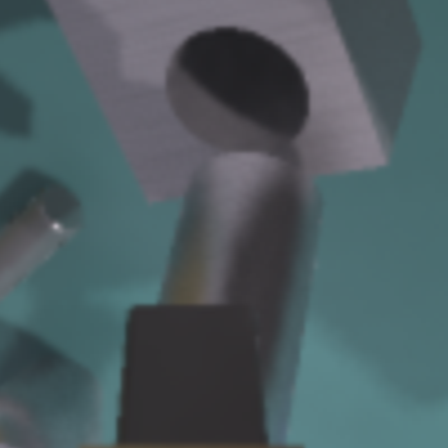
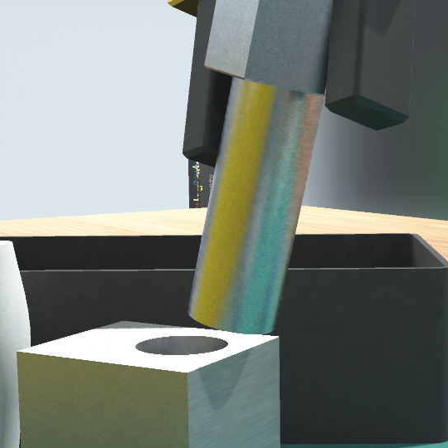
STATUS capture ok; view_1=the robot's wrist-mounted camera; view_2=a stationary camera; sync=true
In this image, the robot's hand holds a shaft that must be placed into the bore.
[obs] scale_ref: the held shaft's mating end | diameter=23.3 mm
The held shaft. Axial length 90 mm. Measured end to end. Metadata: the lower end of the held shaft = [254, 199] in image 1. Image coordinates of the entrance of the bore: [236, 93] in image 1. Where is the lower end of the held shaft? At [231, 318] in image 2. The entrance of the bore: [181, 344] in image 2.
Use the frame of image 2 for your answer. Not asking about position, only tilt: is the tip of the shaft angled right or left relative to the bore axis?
Left

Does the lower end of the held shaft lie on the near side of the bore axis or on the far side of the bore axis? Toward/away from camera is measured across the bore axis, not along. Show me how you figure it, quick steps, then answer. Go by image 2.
Image 2: tip at [231, 318], bore at [181, 344]
Image 1: tip at [254, 199], bore at [236, 93]
Let g be the gap along the axis, d the offset away from image 2's camera, and s the offset to the right in image 2
s ≈ 13.3 mm
In image 2 it looks 6.4 mm out along the axis: 0.98 g + 0.21 d - 0.01 s = 6.4
In image 1 it looks 14.4 mm out along the axis: 0.58 g - 0.8 d + 0.17 s = 14.4
Solving: g = 8.6 mm, d = -9.0 mm
Answer: Near side

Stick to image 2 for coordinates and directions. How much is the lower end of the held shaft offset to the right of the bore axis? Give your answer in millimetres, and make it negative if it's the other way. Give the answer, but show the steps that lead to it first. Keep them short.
Tip at [231, 318], bore at [181, 344]
Gap along the axis ≈ 8.5 mm
Pushed straight in, it lands at [232, 350]
Its miss has a component of 50.1 px right
Scale that way ≈ 3.78 px/mm
Offset = 50.1 / 3.78 = 13.3 mm
Answer: 13.3

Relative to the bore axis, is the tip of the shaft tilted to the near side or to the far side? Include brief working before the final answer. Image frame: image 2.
If it were straight, the shaft would be seen about 79° from end-on
It's seen about 73° from end-on
Its rear end leans 79 - 73 = 6° to the near side, so its tip points to the far side
Answer: Far side

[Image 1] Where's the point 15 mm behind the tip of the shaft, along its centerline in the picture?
[240, 270]

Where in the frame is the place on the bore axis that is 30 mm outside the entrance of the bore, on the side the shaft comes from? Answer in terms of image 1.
[181, 197]

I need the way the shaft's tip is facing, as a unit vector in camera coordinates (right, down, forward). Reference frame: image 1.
[0.19, -0.83, 0.52]

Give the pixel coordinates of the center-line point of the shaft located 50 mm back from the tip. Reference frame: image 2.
[269, 130]

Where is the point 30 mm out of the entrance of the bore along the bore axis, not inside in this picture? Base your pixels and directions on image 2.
[179, 234]

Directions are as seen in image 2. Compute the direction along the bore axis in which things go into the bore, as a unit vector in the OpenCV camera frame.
[0.01, 0.99, 0.14]

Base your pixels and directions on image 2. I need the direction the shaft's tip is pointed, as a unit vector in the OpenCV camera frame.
[-0.20, 0.95, 0.23]

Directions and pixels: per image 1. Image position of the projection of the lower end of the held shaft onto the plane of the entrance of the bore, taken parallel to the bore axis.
[267, 171]

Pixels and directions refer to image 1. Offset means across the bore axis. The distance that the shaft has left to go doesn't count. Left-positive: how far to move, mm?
10.5 mm
